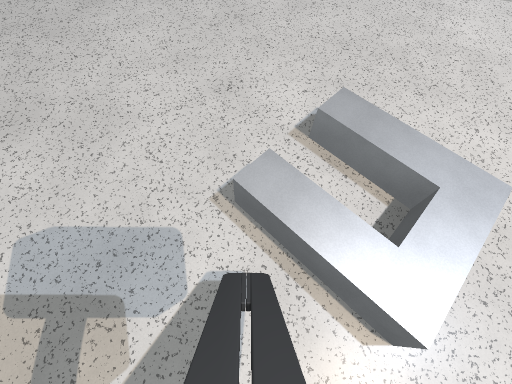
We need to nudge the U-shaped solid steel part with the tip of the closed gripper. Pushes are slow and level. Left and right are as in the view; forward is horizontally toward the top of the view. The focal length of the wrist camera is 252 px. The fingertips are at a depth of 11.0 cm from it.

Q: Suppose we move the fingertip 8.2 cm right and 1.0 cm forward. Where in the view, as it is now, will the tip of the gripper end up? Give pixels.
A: (422, 255)

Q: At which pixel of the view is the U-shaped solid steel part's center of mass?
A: (374, 202)

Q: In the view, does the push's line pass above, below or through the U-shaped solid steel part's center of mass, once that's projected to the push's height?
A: Below it

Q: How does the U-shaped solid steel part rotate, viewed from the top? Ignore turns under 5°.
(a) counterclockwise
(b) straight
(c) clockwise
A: a
